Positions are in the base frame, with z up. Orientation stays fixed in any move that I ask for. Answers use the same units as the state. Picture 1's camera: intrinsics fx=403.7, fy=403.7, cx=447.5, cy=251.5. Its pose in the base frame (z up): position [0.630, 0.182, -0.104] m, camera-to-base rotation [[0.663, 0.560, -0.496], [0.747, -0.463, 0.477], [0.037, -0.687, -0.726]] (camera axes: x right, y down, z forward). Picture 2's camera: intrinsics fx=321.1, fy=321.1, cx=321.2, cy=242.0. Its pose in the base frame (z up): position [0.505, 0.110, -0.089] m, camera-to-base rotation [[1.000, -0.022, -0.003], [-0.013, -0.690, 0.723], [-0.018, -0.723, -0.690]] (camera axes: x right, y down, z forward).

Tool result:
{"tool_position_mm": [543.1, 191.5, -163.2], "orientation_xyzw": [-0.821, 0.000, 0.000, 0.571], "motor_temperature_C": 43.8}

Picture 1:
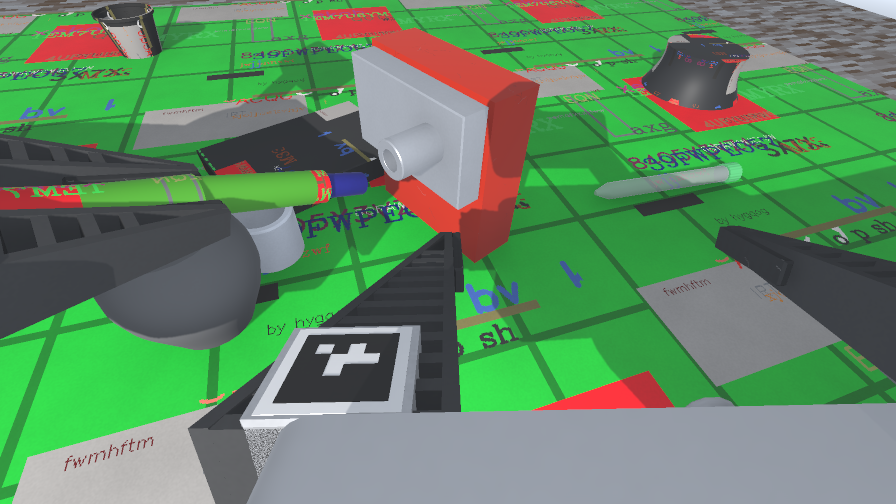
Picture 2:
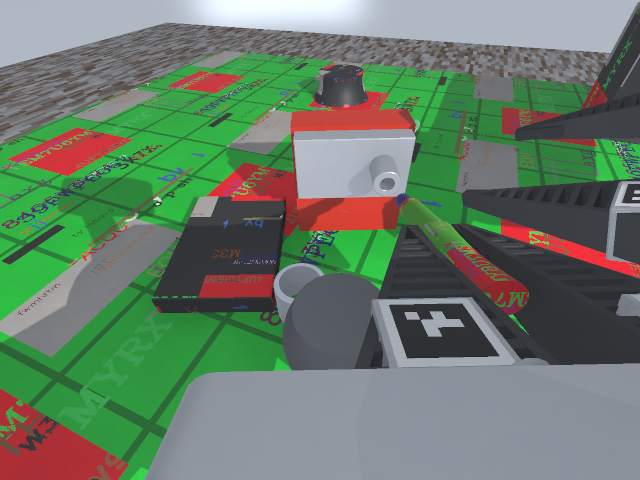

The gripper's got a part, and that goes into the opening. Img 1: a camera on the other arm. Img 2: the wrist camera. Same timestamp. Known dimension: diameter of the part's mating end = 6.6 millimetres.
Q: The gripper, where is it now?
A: [543.1, 191.5, -163.2]
